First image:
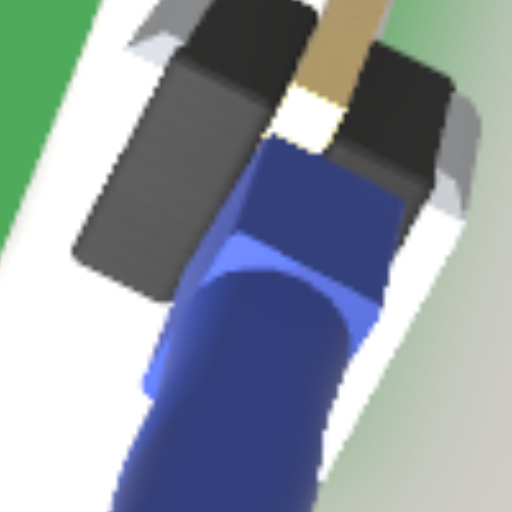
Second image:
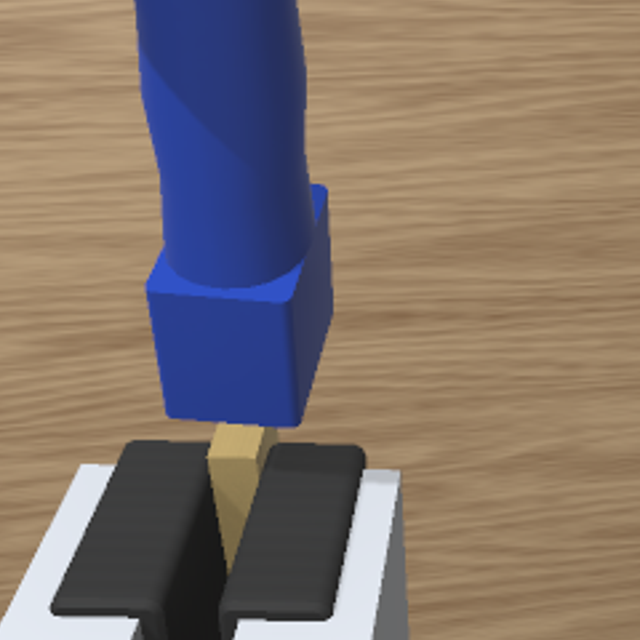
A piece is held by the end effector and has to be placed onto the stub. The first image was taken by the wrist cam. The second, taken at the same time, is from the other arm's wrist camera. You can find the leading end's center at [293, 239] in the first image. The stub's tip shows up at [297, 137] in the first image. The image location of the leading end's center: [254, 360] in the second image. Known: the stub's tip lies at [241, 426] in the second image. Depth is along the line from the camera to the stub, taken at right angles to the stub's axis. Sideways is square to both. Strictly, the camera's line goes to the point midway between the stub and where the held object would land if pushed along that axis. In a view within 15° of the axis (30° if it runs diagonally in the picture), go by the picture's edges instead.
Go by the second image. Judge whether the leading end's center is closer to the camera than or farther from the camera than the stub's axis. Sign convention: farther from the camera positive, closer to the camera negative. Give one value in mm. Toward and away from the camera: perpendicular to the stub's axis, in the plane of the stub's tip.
-3
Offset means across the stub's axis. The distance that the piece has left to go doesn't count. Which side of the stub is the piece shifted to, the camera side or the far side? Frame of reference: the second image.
The camera side, 3 mm.
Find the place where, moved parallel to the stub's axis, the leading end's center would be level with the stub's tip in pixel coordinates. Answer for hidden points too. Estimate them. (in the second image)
[266, 445]
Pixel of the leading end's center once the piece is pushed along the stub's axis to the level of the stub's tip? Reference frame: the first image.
[318, 178]
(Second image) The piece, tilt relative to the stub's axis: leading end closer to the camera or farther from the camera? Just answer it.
Farther
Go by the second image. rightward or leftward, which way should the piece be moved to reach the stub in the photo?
leftward
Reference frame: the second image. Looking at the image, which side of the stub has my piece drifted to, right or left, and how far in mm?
Right, 2 mm
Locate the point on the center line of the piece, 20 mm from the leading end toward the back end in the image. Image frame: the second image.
[234, 172]
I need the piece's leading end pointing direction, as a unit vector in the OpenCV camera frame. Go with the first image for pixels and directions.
[0.01, -0.32, 0.95]
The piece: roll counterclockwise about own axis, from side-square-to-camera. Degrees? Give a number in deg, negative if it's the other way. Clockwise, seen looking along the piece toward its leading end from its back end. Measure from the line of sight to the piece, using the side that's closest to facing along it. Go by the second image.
-19
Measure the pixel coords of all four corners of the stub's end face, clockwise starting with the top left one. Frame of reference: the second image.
[227, 396], [273, 397], [255, 458], [207, 457]
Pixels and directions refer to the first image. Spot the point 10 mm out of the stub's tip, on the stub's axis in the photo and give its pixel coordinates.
[271, 196]
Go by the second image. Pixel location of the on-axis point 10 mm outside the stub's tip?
[227, 342]
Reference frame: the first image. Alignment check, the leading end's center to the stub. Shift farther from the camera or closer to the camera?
Closer
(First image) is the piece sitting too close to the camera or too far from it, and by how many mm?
too far from the camera, 2 mm
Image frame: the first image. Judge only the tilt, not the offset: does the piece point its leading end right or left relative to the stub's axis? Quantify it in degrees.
2° left
